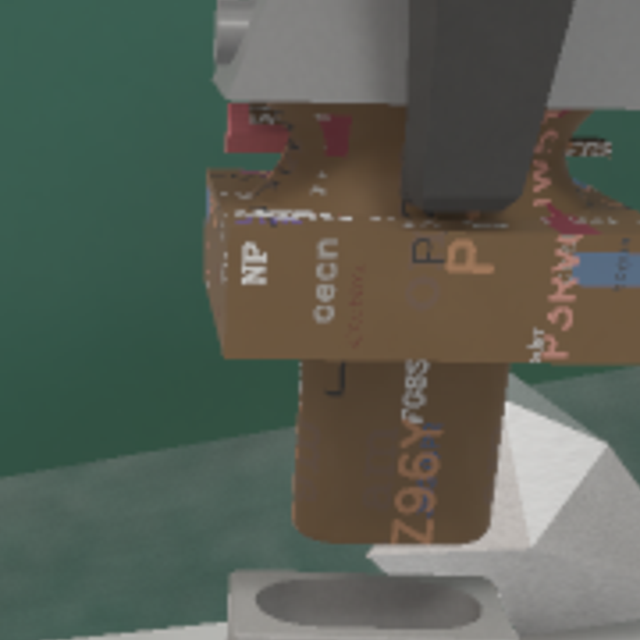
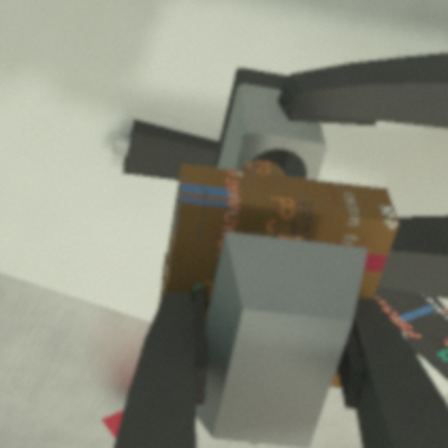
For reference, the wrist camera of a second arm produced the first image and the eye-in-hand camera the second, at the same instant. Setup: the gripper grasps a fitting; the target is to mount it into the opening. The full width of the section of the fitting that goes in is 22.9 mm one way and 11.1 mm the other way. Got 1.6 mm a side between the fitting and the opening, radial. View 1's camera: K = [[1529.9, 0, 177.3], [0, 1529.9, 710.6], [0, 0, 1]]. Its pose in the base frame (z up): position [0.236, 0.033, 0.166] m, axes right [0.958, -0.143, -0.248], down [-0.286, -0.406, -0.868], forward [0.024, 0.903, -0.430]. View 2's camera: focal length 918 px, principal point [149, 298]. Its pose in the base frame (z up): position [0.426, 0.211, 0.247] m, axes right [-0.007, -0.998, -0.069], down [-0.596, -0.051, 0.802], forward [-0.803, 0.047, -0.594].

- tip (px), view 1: [389, 529]
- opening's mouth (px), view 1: [368, 603]
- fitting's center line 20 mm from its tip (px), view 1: [405, 356]
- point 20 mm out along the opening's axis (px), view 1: [383, 433]
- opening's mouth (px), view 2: [270, 196]
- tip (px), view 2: [255, 202]
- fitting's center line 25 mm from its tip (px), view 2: [263, 266]
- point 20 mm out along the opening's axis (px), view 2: [277, 244]
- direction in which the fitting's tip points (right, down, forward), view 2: [0.02, -0.61, 0.79]
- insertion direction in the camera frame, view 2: [0.02, -0.61, 0.79]
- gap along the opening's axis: 7.4 mm
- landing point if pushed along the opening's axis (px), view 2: [253, 185]
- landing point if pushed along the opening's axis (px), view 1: [384, 588]

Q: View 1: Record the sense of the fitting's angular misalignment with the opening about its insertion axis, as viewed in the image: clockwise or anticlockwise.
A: anticlockwise

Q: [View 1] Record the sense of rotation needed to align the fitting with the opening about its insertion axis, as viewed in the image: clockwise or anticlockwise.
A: clockwise

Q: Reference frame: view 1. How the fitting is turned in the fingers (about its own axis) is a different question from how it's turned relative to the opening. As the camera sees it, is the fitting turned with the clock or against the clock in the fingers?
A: with

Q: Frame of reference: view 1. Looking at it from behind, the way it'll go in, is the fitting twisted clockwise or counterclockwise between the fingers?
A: clockwise

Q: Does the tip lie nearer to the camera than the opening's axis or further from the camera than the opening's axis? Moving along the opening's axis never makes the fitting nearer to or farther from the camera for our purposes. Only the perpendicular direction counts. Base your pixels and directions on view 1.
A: further

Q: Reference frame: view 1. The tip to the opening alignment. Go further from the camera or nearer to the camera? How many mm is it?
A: nearer, 5.0 mm
